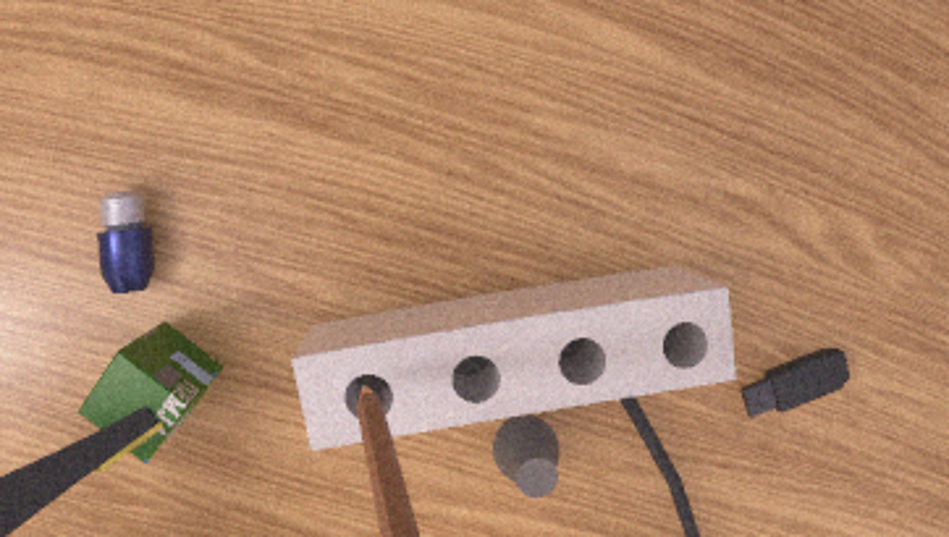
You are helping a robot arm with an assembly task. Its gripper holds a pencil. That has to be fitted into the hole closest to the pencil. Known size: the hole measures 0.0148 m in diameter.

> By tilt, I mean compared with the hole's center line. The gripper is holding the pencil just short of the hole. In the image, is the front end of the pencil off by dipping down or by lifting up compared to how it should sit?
up
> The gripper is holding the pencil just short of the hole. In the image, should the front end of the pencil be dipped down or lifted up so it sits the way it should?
down
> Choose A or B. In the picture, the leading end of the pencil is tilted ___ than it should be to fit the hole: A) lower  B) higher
B
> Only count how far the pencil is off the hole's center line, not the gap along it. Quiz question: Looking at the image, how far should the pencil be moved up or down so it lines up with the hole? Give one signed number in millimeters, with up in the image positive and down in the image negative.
-5.8 mm
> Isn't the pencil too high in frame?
Yes
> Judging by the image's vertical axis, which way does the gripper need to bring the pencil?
Down
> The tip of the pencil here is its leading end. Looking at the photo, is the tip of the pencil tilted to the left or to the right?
To the left.
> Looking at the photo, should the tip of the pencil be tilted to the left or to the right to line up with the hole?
To the right.
